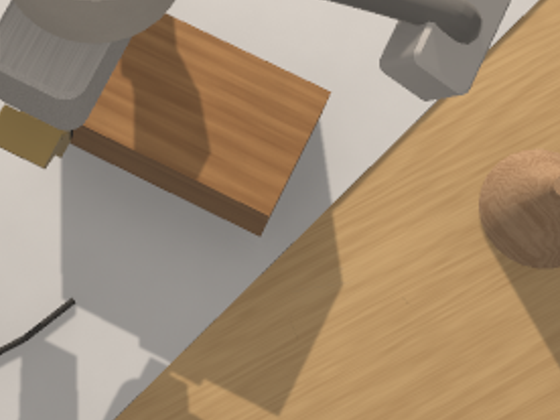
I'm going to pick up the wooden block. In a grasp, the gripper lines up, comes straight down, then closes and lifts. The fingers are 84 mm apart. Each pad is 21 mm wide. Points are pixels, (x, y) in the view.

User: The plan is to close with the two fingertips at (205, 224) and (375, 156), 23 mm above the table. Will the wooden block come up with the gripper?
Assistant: No
